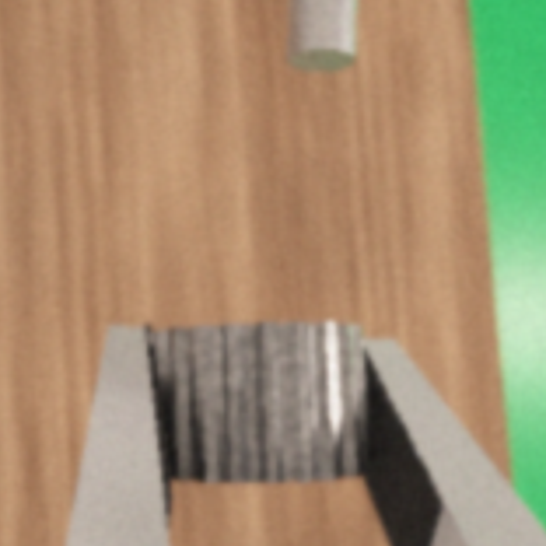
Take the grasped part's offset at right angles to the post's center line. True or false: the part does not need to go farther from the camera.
True
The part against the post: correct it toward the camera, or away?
toward the camera
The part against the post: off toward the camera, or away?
away
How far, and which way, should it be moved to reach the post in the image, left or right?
7.0 mm right
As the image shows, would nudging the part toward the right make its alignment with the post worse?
No
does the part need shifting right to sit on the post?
yes
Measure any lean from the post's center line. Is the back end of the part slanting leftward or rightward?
It slants rightward.
